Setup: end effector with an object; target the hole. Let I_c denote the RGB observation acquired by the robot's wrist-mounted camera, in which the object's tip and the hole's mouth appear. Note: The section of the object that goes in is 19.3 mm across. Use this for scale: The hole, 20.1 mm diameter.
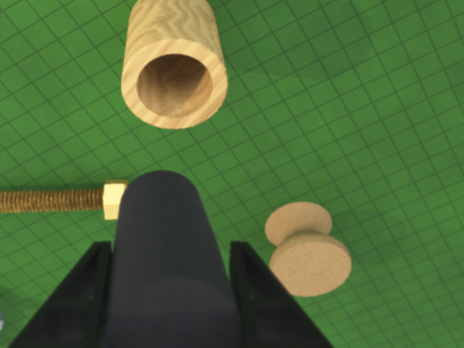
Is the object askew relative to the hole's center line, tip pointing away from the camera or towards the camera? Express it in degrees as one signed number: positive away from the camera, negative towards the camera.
11
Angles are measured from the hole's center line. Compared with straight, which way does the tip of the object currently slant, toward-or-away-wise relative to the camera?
Away from the camera
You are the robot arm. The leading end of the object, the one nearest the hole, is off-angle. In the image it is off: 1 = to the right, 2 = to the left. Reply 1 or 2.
2
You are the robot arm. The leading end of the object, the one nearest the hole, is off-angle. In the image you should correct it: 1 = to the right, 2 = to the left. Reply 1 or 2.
1
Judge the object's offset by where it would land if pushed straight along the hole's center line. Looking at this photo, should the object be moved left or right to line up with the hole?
It should be moved right.
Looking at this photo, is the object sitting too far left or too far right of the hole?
It's sitting too far left.
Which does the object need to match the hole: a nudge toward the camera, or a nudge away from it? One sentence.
It needs a nudge toward the camera.
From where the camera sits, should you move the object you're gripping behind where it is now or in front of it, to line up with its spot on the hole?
In front
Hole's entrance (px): [174, 86]
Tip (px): [160, 206]
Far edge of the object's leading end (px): [161, 241]
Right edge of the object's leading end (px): [200, 203]
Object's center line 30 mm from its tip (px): [173, 325]
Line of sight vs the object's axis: 35°
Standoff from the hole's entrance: 34 mm
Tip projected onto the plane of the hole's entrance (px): [160, 108]
